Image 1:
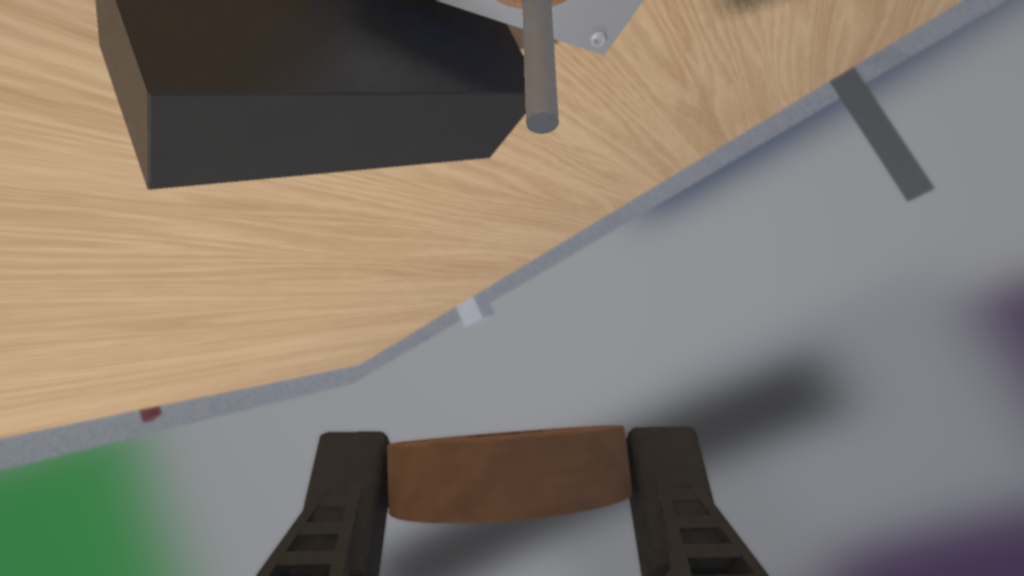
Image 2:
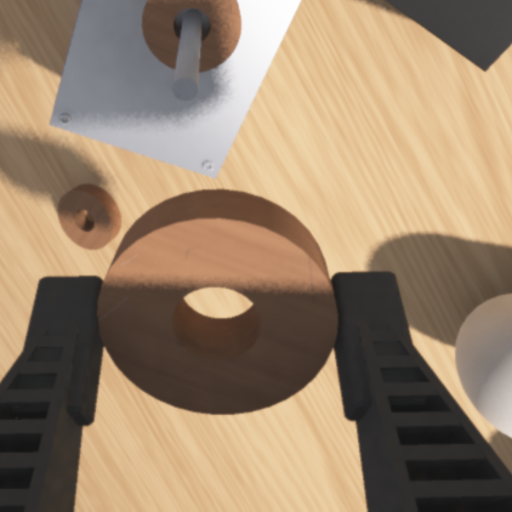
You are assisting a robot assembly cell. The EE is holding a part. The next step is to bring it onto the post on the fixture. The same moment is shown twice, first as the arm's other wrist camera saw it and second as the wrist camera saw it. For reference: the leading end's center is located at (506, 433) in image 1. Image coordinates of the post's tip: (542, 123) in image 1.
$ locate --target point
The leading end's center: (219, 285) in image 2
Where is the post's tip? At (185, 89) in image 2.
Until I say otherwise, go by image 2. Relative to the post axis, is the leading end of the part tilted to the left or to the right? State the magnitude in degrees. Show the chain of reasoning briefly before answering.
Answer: Leading end at (219, 285)
10 mm back along its center line: (216, 327)
If it were straight, that would be at (220, 335)
The difference has a component of 4.9 px to the left
At about 6.86 px/mm, that's 4.9 / 6.86 = 0.7 mm
Its back end leans asin(0.7 / 10) = 4° that way, so its leading end points to the right
So: right, 4°
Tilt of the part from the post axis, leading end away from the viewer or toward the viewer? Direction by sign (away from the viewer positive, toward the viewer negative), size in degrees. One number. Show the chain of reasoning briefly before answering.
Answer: Leading end at (219, 285)
10 mm back along its center line: (216, 327)
If it were straight, that would be at (220, 335)
The difference has a component of 7.4 px toward the viewer
At about 4.7 px/mm, that's 7.4 / 4.7 = 1.6 mm
Its back end leans asin(1.6 / 10) = 9° that way, so its leading end points away from the viewer
So: 9
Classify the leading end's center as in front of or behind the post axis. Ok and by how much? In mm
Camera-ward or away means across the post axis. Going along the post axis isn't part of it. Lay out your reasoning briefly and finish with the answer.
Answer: Image 2: leading end at (219, 285), post at (185, 89)
Image 1: leading end at (506, 433), post at (542, 123)
Let g be the gap along the axis, d the offset away from image 2's camera, and s the offset to the right in image 2
s ≈ 8.5 mm
In image 2 it looks 30.9 mm out along the axis: 0.42 g + 0.91 d - 0.07 s = 30.9
In image 1 it looks 44.5 mm out along the axis: 0.77 g - 0.63 d - 0.09 s = 44.5
Solving: g = 63.2 mm, d = 5.4 mm
So: behind, 5.4 mm
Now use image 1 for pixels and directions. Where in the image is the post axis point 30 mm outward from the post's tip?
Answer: (548, 253)
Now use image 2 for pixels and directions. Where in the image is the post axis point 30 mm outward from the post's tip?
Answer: (178, 148)
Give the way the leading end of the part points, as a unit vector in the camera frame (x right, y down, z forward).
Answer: [0.05, -0.35, 0.94]
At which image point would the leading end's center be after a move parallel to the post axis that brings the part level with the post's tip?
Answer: (216, 110)
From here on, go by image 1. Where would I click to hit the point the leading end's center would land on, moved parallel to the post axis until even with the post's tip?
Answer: (502, 102)
